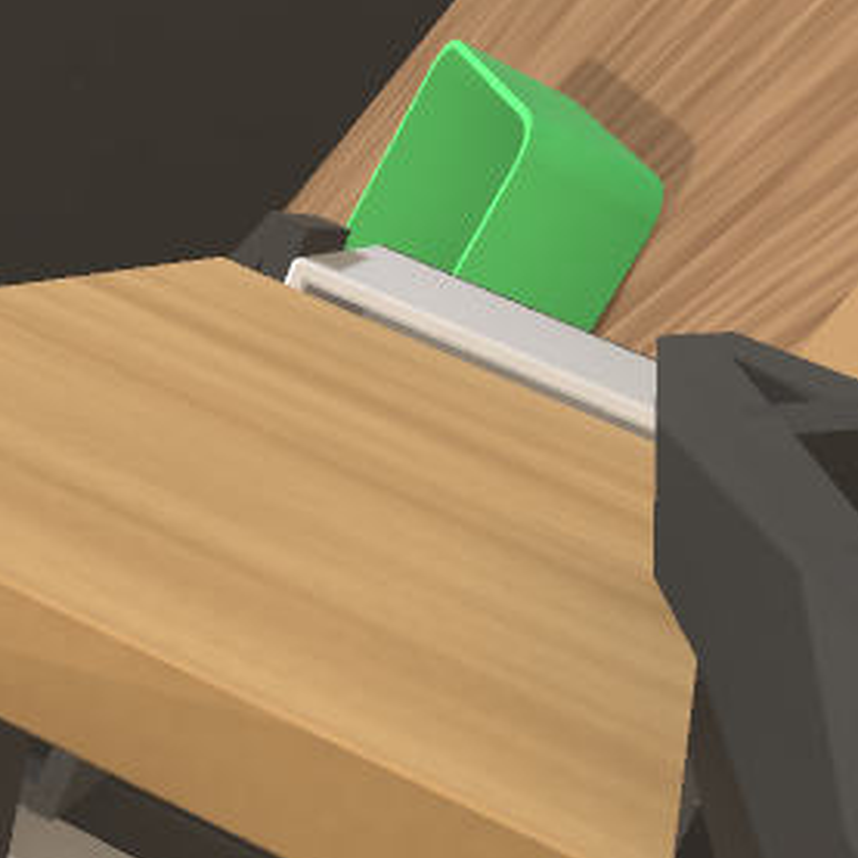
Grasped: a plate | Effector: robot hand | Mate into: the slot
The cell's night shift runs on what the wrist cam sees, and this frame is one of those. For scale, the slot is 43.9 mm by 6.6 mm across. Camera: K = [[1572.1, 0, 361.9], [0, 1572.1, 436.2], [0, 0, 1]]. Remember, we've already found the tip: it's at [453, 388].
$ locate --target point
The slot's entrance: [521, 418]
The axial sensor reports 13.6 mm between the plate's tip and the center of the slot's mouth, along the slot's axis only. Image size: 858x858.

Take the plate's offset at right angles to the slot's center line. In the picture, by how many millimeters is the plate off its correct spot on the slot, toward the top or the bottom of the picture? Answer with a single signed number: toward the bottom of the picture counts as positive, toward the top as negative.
-4.2 mm
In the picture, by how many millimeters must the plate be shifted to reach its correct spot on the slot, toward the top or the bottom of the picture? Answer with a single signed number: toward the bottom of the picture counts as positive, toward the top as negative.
+4.2 mm
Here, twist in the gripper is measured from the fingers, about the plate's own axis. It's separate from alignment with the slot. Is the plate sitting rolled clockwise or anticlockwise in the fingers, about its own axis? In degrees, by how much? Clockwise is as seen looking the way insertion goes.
Clockwise, 26 degrees
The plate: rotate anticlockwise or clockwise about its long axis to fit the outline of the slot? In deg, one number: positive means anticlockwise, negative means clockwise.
0
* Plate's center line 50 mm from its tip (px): [256, 521]
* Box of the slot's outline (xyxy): [278, 283, 780, 559]
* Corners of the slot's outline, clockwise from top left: [305, 283], [780, 487], [747, 559], [278, 353]
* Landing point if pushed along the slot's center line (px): [482, 368]
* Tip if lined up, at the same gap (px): [496, 443]
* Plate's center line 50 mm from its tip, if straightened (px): [256, 521]
